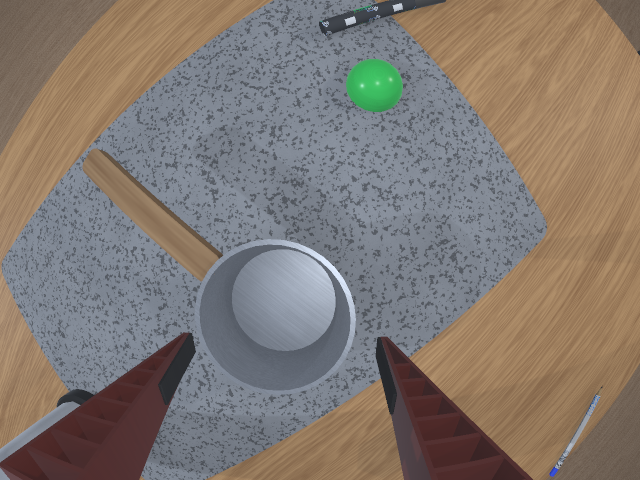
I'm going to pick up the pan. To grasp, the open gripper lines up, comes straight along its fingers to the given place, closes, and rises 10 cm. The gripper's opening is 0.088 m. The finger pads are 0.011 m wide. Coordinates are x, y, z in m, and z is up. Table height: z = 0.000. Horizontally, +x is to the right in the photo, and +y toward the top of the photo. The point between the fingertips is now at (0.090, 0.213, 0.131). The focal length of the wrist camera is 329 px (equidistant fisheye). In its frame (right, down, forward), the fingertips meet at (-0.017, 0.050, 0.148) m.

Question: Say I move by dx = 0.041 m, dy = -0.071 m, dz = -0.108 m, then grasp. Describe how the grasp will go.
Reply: The fingers miss it, and close on air.

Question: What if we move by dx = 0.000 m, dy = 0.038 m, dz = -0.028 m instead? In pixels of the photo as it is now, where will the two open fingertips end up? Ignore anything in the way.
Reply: (208, 260) and (369, 260)

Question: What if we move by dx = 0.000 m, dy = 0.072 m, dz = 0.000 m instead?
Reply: (189, 194) and (378, 192)

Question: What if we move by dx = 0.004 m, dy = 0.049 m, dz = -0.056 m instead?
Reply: (228, 238) and (369, 238)

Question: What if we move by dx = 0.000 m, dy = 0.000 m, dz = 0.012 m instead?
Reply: (185, 350) and (380, 355)
